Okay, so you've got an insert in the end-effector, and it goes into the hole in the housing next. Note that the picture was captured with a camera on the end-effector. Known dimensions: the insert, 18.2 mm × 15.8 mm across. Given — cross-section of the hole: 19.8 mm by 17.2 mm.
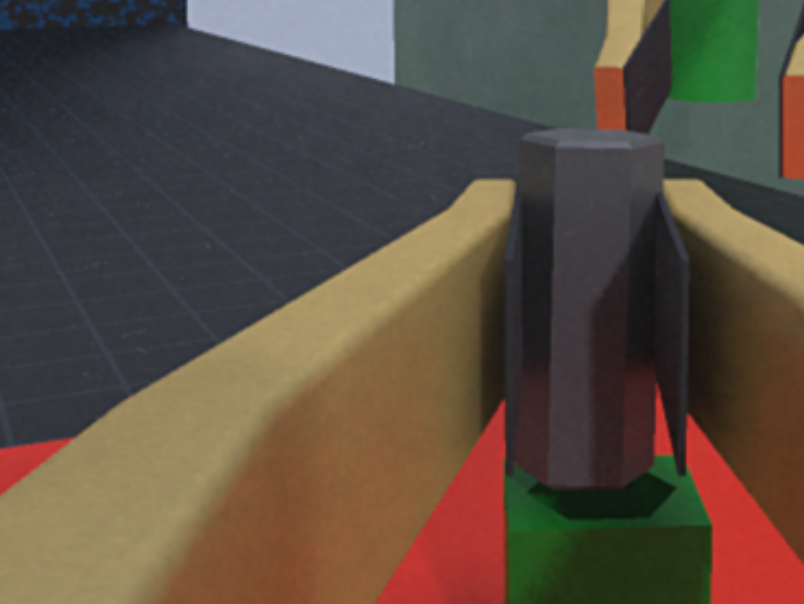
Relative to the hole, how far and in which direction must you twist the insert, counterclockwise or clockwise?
Twist it 4° counterclockwise.

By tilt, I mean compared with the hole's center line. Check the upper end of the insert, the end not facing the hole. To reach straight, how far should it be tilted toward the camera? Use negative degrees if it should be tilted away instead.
3°

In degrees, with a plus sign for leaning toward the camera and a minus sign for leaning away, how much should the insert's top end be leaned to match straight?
+3°

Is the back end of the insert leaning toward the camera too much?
No

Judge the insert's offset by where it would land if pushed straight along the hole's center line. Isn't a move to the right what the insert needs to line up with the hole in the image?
Yes

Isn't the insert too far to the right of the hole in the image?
No

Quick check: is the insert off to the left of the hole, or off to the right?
It's off to the left.
